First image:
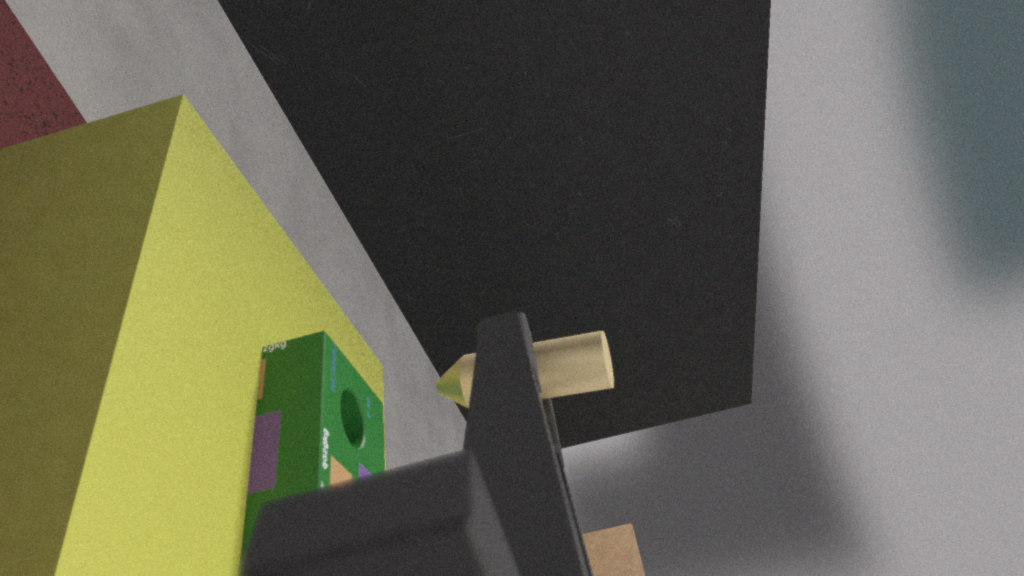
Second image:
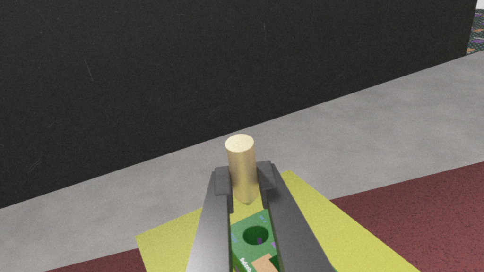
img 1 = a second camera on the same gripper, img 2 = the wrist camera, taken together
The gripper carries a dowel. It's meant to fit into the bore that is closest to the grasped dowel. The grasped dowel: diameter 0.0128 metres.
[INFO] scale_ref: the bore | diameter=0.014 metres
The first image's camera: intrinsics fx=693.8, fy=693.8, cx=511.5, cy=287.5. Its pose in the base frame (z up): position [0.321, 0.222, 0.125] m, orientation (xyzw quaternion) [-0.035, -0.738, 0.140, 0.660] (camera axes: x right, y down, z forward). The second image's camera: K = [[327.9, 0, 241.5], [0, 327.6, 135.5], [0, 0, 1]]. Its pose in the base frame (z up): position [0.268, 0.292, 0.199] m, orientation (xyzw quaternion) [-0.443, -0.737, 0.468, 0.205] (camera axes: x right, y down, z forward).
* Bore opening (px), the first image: (353, 418)
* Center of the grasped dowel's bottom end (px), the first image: (438, 387)
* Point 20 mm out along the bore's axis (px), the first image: (433, 398)
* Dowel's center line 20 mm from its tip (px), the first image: (520, 373)
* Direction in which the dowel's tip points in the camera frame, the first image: [-0.96, 0.19, 0.22]
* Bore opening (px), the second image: (255, 234)
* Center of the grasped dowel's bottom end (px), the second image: (247, 203)
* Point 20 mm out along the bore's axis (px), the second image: (252, 206)
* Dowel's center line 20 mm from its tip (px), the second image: (244, 175)
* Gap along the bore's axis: 22 mm
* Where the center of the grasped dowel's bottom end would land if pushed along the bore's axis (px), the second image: (252, 233)
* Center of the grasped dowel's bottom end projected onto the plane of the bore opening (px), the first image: (351, 409)
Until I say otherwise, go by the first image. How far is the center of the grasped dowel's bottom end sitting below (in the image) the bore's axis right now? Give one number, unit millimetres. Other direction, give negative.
-2
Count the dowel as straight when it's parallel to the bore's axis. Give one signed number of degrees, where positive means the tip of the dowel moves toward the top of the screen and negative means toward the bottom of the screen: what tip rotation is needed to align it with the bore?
-4
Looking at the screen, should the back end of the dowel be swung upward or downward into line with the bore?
upward
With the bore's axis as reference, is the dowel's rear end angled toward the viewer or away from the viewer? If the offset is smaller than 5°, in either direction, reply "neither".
Toward
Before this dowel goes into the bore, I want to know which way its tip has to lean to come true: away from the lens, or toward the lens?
Toward the lens
